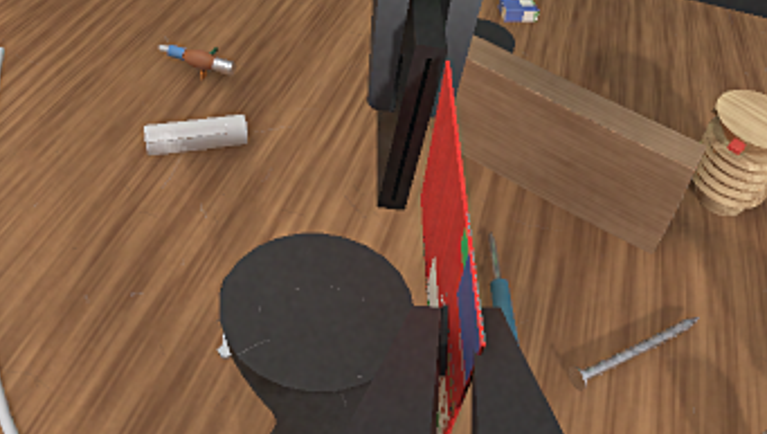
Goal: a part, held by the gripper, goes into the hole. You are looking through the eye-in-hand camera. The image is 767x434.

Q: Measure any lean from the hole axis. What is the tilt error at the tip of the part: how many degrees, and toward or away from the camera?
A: 4° toward the camera
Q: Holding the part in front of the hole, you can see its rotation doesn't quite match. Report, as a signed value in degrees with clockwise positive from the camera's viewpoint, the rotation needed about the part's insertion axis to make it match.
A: +5 degrees
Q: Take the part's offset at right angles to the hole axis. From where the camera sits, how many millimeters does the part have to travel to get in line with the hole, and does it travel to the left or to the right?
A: 7.0 mm, to the left
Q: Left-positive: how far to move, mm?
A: 7.0 mm
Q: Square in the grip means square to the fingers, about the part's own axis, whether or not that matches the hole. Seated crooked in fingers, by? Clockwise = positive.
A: +9°
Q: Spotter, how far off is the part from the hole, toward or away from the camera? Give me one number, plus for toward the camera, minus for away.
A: +2.0 mm
